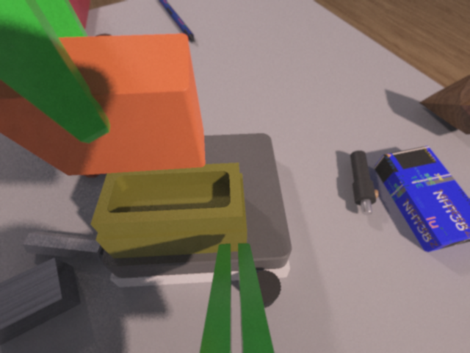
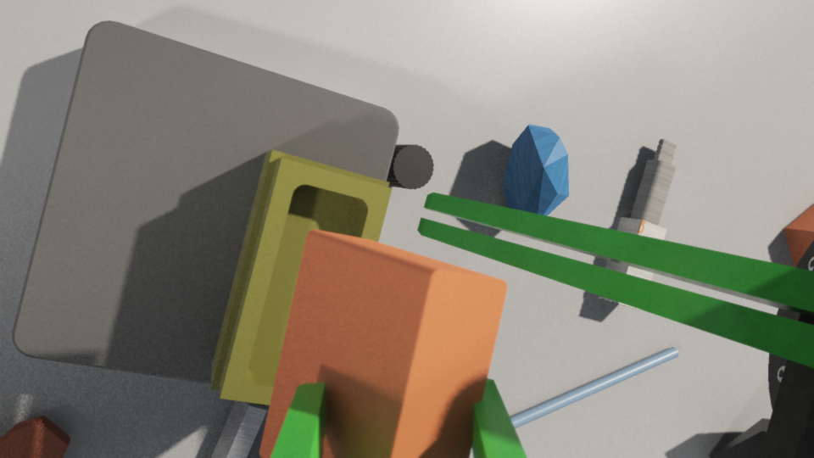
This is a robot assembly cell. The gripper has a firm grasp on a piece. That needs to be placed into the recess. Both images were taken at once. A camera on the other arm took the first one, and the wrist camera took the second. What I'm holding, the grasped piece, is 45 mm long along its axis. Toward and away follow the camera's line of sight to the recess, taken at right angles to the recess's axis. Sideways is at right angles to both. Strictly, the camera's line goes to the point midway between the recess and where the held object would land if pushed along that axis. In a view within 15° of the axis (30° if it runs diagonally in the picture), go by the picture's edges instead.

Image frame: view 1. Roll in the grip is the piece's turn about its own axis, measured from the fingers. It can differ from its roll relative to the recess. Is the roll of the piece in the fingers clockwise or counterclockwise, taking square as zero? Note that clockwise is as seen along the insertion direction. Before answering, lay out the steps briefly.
Across its leading end, its midline runs from (68,154) to (204,146)
Square in the fingers, that would run from (68,172) to (201,130)
So it's rolled about 17° clockwise
Answer: clockwise
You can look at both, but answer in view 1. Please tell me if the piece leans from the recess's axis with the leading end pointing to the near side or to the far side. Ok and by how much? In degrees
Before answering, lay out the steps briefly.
If it were straight, the piece would be seen about 48° from end-on
It's seen about 32° from end-on
Its rear end leans 48 - 32 = 16° to the near side, so its leading end points to the far side
Answer: far side, 16°
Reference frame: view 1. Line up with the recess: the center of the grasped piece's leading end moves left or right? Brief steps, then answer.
Leading end at (137,150), recess at (171,190)
Gap along the axis ≈ 27.8 mm
Pushed straight in, it lands at (155,191)
Its miss has a component of 14.9 px left
Scale that way ≈ 2.19 px/mm
Offset = 14.9 / 2.19 = 6.8 mm
Answer: right
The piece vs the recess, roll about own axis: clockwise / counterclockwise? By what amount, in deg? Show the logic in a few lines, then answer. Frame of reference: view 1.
Across its leading end, its midline runs from (68,154) to (204,146)
Matched to the recess, that would run from (68,152) to (204,148)
So it's rolled about 2° counterclockwise
Answer: counterclockwise, 2°
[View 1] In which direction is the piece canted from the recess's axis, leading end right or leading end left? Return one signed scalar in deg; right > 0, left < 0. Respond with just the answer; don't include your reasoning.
6
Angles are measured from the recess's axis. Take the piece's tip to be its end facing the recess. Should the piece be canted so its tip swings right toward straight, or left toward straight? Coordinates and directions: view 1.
Left
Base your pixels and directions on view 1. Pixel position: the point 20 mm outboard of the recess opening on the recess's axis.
(161,163)
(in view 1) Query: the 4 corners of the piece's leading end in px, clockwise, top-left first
(71,134), (203,127), (205,167), (65,176)
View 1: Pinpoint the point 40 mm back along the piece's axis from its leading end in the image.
(86,80)
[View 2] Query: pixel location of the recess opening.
(308,290)
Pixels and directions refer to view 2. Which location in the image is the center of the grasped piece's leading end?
(317,345)
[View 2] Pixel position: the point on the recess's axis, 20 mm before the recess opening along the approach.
(320,306)
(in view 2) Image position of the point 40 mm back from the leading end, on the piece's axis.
(420,414)
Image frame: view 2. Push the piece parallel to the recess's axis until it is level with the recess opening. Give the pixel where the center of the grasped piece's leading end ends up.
(301,316)
